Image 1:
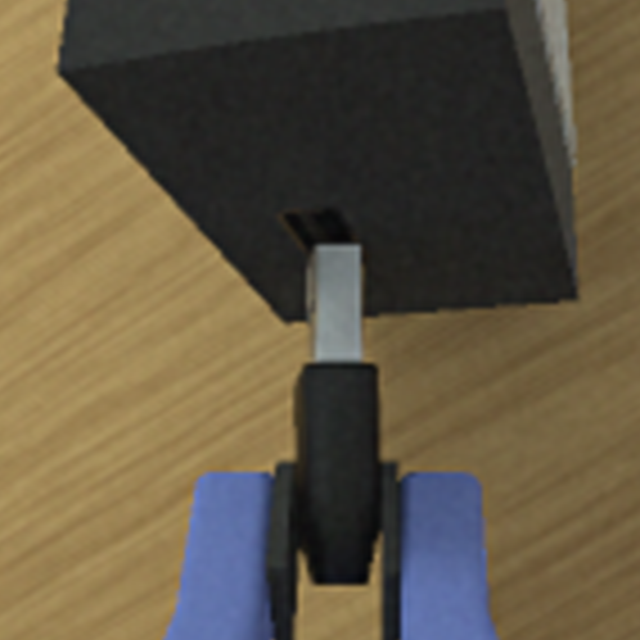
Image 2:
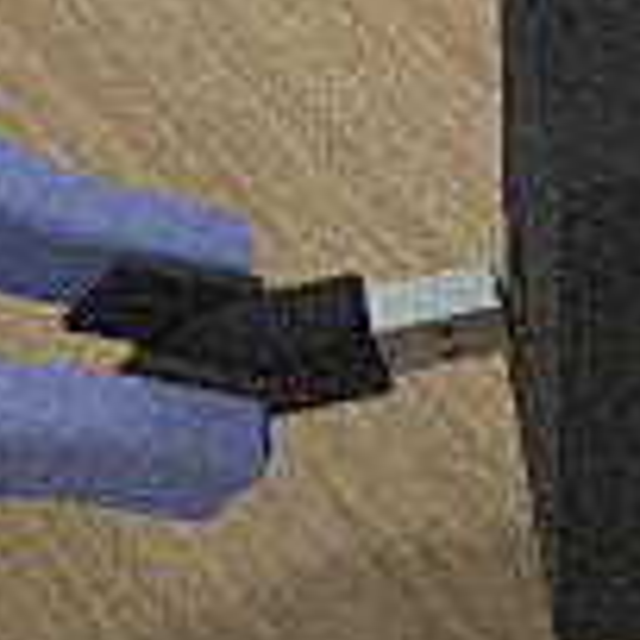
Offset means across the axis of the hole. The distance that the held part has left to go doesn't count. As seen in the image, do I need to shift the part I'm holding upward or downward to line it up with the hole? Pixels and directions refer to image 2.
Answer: upward
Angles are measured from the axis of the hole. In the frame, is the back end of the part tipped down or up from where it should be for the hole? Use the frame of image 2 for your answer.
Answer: down
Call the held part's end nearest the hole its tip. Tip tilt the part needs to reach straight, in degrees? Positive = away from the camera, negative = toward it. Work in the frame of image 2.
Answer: +8°
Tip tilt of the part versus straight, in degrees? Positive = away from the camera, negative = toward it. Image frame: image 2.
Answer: -8°
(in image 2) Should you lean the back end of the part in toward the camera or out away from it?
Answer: toward
